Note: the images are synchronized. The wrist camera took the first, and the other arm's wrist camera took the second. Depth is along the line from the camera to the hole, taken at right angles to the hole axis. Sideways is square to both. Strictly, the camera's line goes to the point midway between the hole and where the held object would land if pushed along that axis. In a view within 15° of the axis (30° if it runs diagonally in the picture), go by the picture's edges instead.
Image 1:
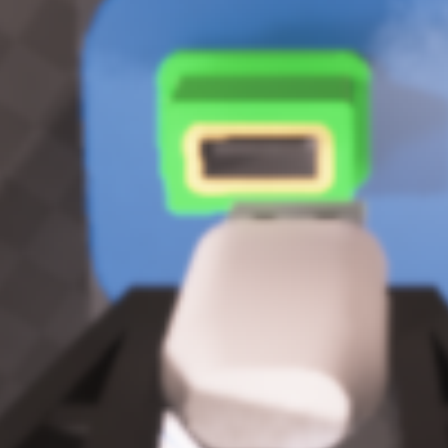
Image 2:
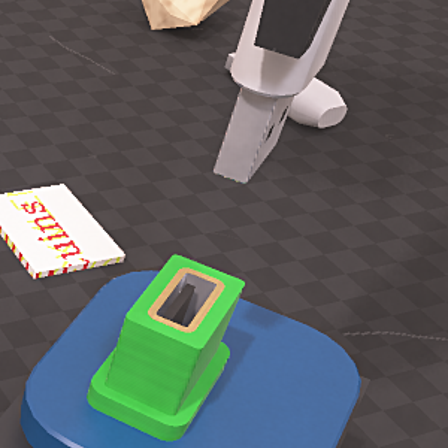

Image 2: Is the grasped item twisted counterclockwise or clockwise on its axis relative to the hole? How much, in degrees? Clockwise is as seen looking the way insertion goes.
Clockwise, 0.2°

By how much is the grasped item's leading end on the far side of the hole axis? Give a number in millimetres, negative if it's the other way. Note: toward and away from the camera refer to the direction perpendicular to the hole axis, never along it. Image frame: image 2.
4.4

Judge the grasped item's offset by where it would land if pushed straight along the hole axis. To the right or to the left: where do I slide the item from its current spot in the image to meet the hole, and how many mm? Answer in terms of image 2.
To the left, 0.7 mm

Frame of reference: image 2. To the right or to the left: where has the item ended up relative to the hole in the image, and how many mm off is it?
To the right, 0.7 mm
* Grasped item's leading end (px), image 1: (299, 222)
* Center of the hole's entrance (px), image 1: (259, 158)
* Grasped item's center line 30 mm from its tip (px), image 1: (276, 354)
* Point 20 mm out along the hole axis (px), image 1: (248, 221)
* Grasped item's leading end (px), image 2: (244, 158)
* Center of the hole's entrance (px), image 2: (186, 299)
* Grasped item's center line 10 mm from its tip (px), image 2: (271, 85)
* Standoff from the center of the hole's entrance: 20.2 mm
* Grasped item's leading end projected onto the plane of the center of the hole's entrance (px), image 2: (198, 283)
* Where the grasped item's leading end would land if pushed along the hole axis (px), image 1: (303, 157)

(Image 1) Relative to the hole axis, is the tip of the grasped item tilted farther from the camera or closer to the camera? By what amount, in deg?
Farther, 0.1°
